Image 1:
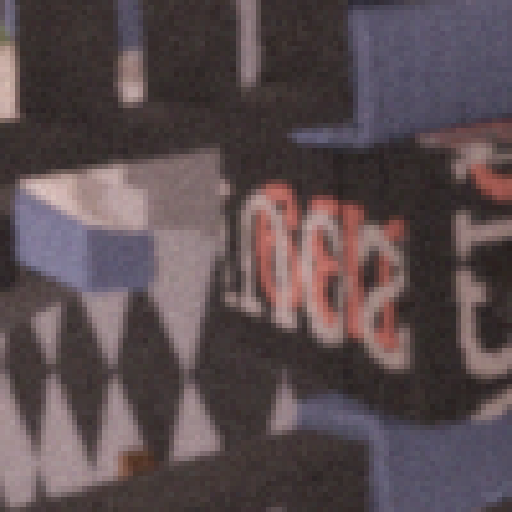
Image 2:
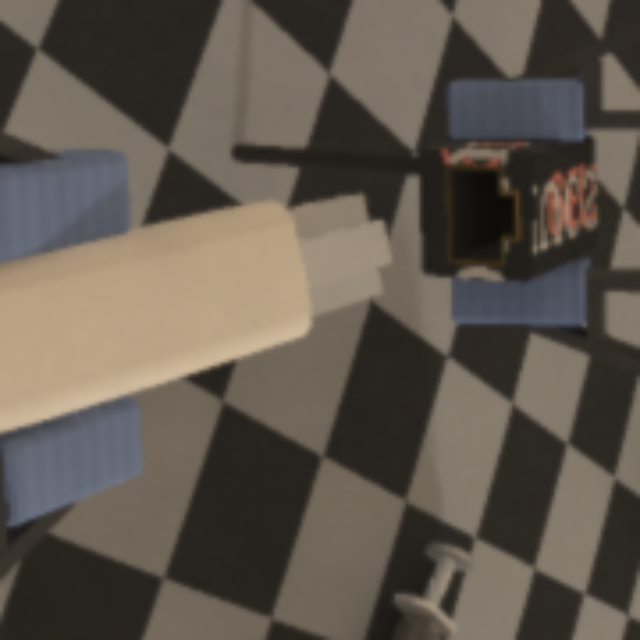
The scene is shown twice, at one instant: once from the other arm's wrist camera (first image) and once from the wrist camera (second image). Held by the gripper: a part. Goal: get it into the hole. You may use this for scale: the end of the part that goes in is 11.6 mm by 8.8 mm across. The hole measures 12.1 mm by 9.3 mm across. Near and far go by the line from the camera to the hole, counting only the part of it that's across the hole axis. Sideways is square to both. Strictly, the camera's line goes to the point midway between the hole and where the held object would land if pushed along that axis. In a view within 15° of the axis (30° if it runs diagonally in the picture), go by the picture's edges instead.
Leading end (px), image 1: [189, 166]
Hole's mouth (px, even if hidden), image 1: [326, 221]
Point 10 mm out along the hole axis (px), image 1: [259, 201]
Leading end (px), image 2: [353, 246]
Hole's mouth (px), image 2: [475, 215]
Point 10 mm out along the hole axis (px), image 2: [441, 226]
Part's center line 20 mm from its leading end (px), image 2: [230, 280]
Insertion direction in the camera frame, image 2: [0.57, -0.03, 0.82]
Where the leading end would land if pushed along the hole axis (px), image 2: [457, 213]
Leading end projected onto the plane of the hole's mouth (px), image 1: [358, 215]
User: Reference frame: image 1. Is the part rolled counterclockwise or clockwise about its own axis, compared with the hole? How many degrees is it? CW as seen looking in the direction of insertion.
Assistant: 10.8° counterclockwise
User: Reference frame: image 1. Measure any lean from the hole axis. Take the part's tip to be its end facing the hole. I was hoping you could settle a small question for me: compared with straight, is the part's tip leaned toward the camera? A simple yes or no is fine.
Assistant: Yes
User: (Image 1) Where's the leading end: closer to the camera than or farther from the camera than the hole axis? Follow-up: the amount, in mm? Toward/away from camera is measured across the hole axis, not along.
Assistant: 2.4 mm farther
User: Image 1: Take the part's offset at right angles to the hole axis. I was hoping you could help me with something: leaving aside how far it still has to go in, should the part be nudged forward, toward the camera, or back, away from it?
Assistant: forward
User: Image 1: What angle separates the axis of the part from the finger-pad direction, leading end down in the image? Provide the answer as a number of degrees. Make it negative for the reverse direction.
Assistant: -2.5
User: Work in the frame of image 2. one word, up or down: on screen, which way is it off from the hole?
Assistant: up
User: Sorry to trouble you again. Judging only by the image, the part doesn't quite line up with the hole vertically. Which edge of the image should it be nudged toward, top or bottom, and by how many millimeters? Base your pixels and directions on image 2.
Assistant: Bottom, 0.9 mm
